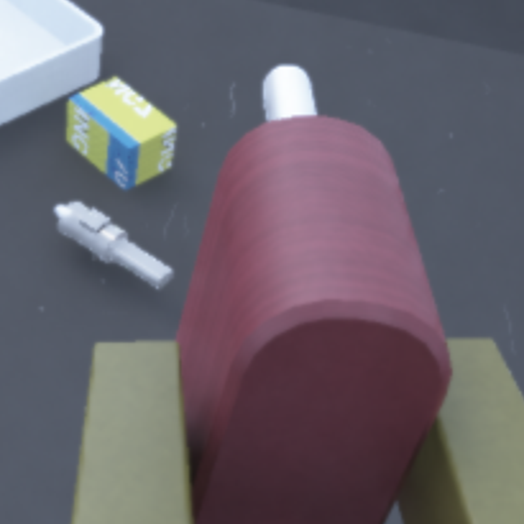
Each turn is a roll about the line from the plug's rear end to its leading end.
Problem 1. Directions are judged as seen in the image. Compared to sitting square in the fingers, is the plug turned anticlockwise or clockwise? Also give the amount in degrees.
10° clockwise
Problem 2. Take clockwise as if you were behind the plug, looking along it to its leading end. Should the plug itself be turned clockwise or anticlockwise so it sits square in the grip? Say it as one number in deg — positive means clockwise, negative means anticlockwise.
-10
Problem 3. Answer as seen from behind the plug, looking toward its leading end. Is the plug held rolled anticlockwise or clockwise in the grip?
clockwise
